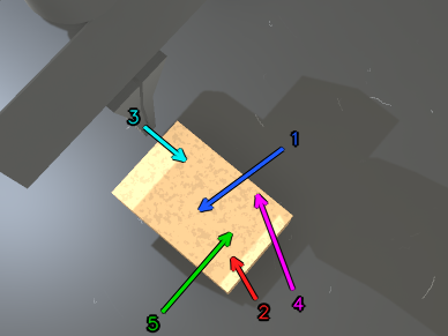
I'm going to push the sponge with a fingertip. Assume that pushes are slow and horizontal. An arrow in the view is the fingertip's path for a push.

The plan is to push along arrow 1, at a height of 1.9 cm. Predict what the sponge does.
It slides along with almost no turn.

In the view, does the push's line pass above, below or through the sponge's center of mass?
Through it

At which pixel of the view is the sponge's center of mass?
[203, 209]

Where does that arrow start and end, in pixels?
From [282, 149] to [201, 209]
